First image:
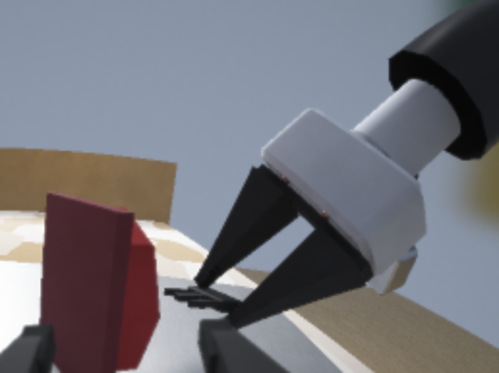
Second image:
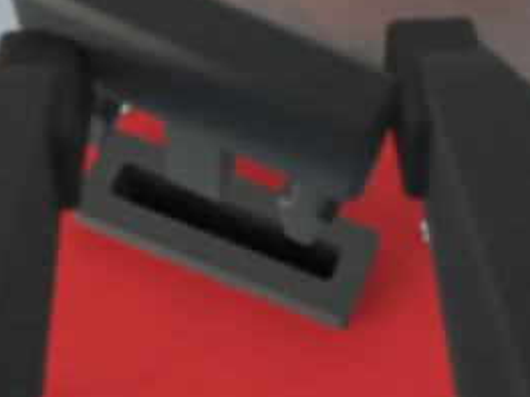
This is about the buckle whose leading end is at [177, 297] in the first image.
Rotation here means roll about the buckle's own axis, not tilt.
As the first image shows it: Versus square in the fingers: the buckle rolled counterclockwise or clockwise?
counterclockwise
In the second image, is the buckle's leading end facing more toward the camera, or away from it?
away
